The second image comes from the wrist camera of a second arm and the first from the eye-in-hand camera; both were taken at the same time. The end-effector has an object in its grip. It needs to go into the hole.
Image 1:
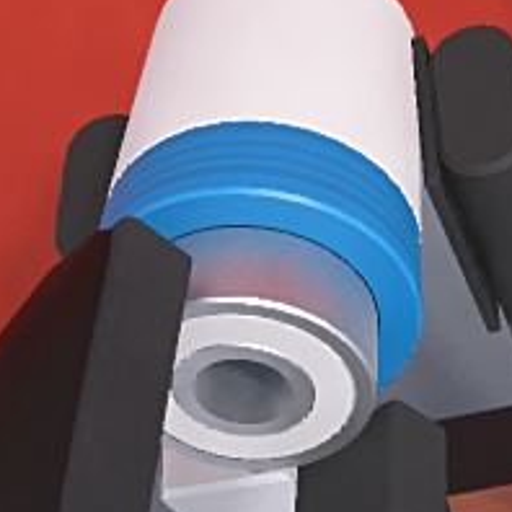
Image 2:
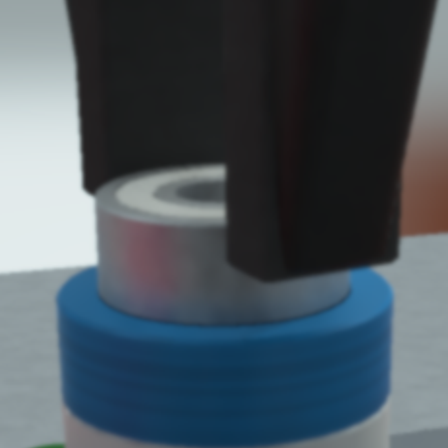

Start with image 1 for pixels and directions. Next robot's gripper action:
It's lined up and straight, so push it straight in.
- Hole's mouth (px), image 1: (251, 319)
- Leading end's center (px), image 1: (251, 320)
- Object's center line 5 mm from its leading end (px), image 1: (246, 360)
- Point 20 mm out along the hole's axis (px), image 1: (231, 490)
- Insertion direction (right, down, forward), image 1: [0.00, -0.55, 0.84]
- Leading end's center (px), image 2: (224, 286)
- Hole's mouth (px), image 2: (224, 288)
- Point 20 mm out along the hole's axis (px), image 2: (221, 67)
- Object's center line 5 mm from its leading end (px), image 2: (223, 233)
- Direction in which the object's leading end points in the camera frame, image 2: [0.01, 0.89, 0.46]
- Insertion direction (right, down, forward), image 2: [0.01, 0.89, 0.46]
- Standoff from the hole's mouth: 0.2 mm
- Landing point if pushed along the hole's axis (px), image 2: (224, 288)
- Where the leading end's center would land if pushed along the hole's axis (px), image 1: (251, 319)
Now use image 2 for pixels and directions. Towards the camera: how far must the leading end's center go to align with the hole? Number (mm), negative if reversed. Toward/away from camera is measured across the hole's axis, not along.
0.0
